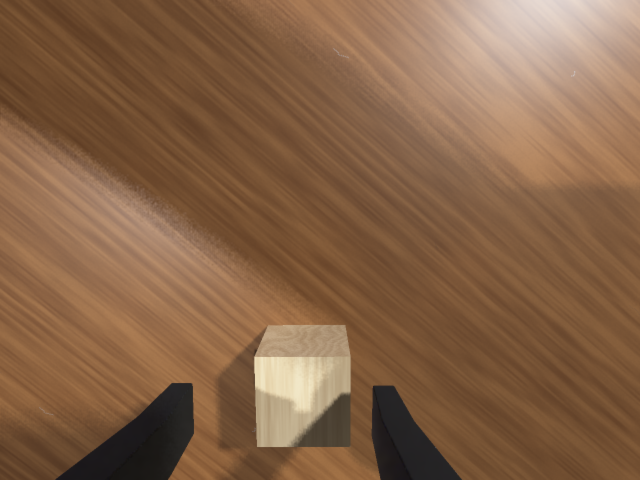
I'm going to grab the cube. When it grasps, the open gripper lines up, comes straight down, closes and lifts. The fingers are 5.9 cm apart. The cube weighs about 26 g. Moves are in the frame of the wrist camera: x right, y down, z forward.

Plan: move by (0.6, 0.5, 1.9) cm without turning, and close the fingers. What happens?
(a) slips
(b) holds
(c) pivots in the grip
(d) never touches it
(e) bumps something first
b

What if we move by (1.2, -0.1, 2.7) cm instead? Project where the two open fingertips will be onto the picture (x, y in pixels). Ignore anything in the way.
(245, 378) and (392, 380)

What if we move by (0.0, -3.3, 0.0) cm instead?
(193, 309) and (372, 311)

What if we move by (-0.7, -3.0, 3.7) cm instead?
(203, 299) and (342, 301)

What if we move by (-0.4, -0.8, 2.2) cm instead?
(202, 364) and (355, 366)

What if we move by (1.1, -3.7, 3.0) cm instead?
(243, 285) and (388, 287)

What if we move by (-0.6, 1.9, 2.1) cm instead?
(194, 435) and (348, 437)

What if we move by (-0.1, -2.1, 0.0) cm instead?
(189, 344) and (368, 346)
